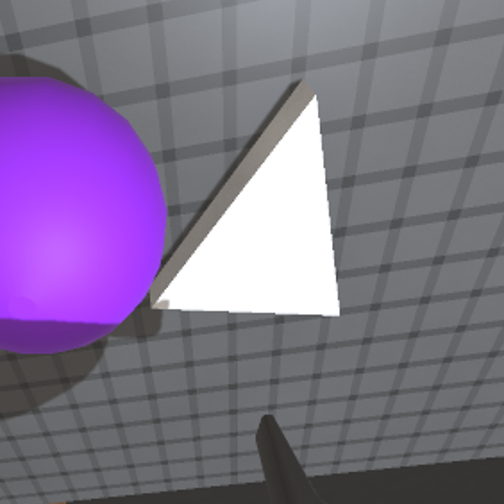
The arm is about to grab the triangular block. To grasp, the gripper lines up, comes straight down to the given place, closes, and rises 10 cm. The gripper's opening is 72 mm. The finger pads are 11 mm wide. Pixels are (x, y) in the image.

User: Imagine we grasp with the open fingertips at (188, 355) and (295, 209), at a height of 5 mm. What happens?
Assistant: A finger hits the triangular block on the way in.
